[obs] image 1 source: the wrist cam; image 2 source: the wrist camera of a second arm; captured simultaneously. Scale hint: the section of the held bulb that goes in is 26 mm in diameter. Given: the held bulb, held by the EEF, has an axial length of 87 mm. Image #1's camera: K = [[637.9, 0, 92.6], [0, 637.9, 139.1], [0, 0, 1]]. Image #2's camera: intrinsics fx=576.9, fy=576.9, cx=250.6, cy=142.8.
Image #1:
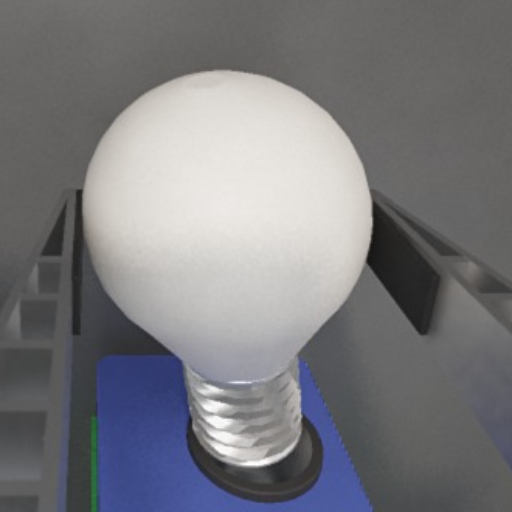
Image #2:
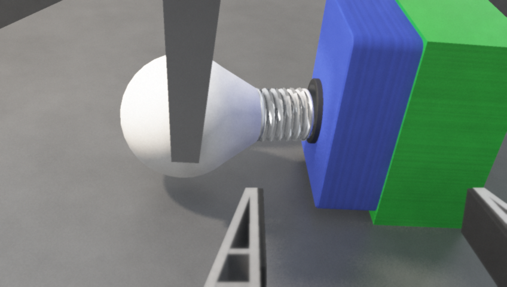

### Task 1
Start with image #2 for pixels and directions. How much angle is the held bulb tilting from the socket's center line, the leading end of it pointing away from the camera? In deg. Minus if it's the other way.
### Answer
10.0
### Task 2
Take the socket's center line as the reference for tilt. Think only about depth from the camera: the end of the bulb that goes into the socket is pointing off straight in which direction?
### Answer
Away from the camera
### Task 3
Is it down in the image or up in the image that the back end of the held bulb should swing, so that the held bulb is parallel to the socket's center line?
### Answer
up
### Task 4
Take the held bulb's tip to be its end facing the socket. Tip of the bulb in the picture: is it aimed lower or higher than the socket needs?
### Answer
higher
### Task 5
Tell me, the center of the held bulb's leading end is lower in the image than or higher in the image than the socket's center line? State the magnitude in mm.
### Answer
lower, 1.9 mm
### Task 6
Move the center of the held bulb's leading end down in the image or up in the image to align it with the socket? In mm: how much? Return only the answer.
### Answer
up, 1.9 mm
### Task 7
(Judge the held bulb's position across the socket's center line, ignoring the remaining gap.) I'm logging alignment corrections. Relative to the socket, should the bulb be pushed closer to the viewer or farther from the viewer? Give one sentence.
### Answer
It should be pushed farther from the viewer.
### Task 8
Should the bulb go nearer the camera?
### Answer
No
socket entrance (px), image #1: (254, 435)
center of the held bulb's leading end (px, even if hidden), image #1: (246, 424)
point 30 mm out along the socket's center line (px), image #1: (266, 331)
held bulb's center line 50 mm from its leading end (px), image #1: (225, 248)
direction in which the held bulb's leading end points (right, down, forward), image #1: [0.18, 0.90, 0.39]
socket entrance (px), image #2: (310, 110)
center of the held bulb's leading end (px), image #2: (305, 114)
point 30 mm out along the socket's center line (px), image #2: (248, 107)
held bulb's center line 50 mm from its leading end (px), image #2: (203, 115)
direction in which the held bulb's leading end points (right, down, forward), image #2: [0.96, -0.02, 0.26]
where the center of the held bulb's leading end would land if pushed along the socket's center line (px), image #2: (310, 114)
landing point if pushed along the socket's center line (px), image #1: (245, 431)
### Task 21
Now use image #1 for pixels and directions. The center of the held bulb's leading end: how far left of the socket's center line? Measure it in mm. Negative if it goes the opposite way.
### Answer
2.0
